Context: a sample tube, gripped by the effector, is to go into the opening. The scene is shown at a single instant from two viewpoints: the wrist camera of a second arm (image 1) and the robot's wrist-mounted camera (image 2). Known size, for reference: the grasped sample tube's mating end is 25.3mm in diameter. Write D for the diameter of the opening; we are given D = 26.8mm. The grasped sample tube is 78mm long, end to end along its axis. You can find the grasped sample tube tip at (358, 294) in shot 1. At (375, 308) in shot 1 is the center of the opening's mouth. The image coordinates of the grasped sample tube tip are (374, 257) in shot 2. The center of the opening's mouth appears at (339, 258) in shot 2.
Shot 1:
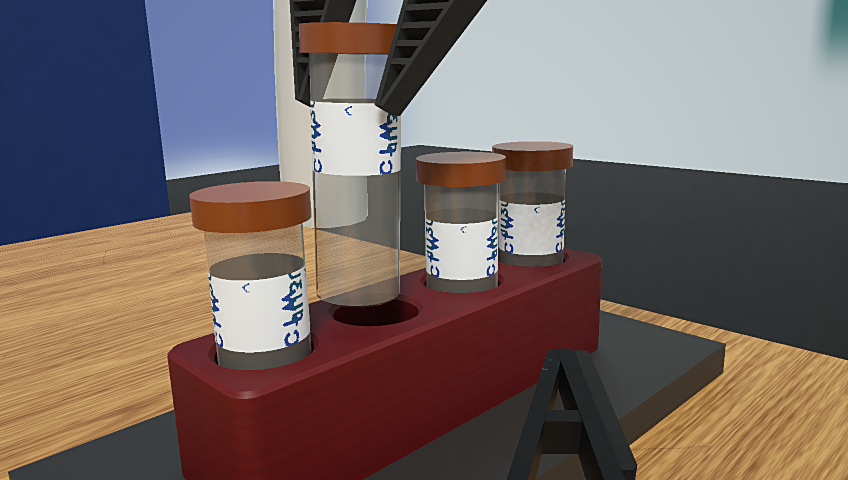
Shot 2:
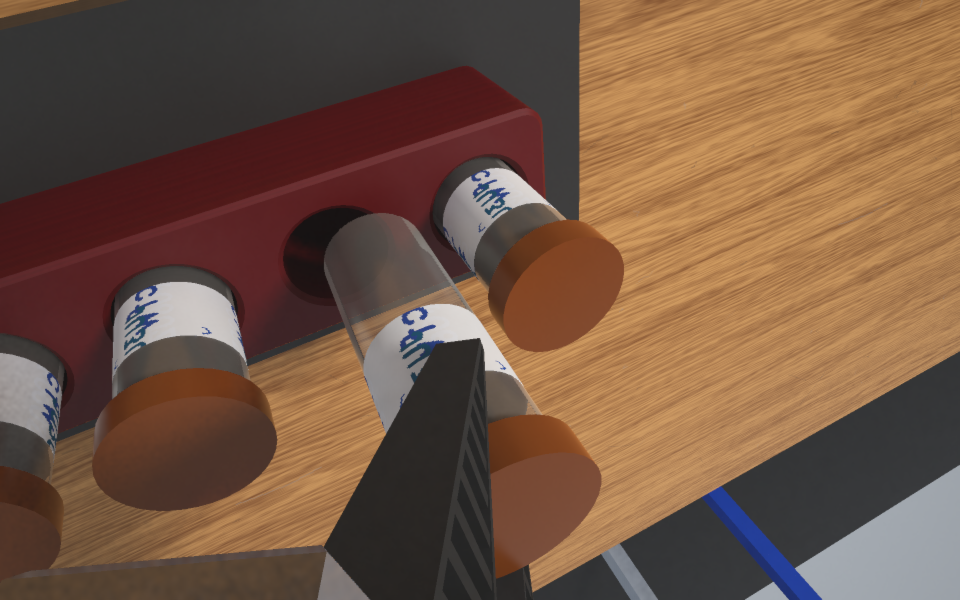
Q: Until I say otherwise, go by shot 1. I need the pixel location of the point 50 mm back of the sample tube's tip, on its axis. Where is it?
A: (356, 128)

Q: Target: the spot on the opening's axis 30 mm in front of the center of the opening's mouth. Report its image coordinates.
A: (371, 215)

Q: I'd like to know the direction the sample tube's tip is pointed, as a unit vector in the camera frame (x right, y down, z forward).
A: [-0.01, 0.97, 0.25]

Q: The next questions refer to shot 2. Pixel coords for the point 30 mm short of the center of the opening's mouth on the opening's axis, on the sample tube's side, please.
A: (374, 330)

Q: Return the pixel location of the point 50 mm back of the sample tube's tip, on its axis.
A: (447, 396)

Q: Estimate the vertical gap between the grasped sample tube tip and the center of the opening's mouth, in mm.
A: 7 mm

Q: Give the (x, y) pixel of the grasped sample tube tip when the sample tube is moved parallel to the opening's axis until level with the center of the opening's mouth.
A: (366, 243)

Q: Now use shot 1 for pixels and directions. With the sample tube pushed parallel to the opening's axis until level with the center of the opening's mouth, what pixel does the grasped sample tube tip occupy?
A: (359, 316)

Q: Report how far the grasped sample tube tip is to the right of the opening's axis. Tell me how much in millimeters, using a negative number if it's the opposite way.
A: -5

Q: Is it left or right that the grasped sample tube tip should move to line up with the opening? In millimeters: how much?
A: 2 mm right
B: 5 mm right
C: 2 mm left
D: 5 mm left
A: B

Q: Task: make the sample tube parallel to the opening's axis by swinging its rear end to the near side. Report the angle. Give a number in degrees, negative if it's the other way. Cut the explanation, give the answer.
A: 0

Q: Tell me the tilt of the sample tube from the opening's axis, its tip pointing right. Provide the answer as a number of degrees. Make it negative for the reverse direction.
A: -2

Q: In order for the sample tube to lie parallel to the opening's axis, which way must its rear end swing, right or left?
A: Left

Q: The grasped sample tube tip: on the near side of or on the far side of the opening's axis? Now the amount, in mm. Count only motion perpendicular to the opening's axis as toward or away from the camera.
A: Near side, 6 mm

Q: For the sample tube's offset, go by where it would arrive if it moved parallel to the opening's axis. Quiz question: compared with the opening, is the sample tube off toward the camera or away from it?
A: Toward it

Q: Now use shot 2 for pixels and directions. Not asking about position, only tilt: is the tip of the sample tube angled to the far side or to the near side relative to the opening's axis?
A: Far side

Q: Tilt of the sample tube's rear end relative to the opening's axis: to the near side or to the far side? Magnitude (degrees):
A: Near side, 2 deg
